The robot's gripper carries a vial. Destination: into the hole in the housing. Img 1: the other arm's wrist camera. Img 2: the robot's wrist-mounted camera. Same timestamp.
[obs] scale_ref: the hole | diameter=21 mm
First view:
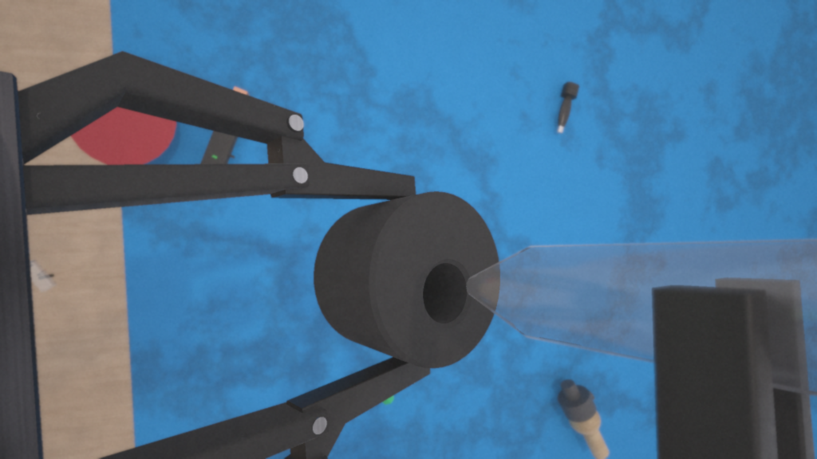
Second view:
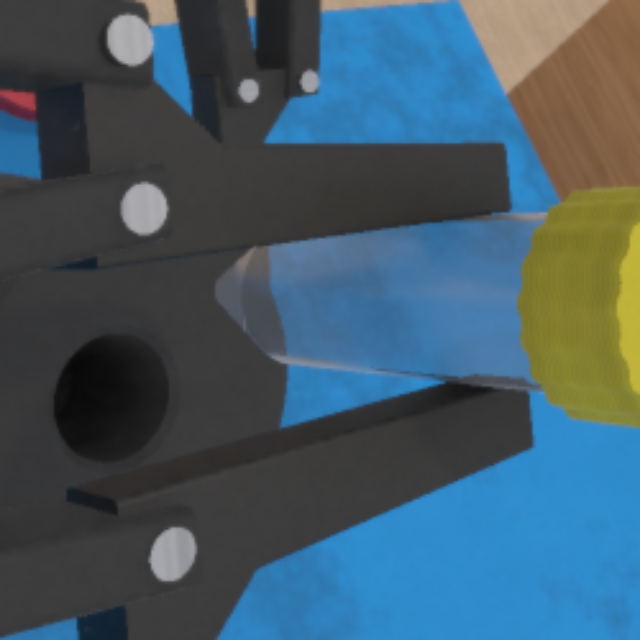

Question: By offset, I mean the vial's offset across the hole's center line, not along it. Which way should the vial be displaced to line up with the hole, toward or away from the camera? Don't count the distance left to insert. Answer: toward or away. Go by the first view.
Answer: away
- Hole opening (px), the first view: (448, 293)
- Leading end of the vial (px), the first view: (472, 286)
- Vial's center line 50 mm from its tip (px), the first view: (721, 307)
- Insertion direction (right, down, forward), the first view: [-0.61, 0.06, 0.79]
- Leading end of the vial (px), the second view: (228, 289)
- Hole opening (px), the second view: (117, 398)
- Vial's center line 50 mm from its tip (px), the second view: (459, 298)
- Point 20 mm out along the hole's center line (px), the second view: (183, 407)
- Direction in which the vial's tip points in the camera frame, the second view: [-0.71, 0.08, 0.70]
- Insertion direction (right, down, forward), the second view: [-0.71, 0.09, 0.70]
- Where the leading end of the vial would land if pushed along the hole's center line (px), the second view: (137, 288)
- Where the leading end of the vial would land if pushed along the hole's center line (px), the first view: (408, 280)

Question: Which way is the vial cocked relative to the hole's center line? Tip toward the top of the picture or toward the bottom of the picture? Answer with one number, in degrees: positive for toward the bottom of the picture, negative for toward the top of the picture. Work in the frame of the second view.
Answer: -0.7
